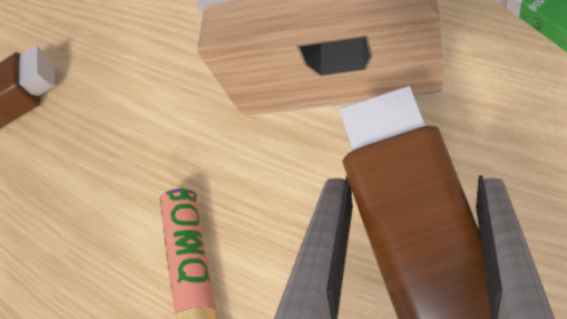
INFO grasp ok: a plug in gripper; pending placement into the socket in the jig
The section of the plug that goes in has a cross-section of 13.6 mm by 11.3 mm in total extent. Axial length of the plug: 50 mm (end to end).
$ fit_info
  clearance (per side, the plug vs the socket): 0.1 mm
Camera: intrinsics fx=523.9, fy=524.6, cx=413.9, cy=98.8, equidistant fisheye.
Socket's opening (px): (337, 57)
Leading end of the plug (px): (374, 106)
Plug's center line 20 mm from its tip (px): (410, 204)
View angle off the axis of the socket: 55°
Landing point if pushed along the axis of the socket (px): (370, 48)
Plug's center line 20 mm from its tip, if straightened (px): (383, 205)
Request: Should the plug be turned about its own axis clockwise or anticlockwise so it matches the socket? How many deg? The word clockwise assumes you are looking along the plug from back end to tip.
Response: 5° anticlockwise
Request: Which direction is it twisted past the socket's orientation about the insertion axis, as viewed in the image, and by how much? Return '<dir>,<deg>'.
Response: clockwise,5
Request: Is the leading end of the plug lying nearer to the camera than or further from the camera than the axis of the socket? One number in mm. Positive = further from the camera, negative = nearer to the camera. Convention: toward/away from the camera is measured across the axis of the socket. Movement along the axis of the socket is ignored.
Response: -2.6
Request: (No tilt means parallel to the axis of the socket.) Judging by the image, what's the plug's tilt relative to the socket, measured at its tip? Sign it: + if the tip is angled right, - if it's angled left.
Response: -15°
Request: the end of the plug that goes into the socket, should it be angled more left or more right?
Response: right
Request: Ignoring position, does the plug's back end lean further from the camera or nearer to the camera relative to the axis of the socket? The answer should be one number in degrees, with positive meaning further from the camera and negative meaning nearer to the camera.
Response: 10
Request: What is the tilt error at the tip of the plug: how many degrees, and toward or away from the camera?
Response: 10° toward the camera
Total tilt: 18°
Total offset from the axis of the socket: 7.5 mm
